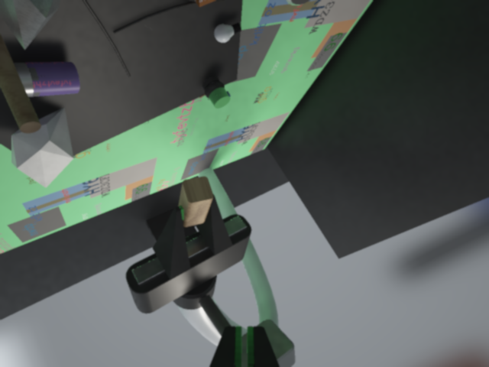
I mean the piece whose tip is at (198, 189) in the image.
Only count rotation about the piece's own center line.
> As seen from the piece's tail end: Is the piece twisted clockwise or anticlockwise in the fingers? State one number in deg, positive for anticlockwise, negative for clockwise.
13

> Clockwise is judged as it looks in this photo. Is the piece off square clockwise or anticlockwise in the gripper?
clockwise

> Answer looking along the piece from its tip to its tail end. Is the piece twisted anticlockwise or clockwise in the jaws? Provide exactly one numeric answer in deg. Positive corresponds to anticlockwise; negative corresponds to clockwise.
-13
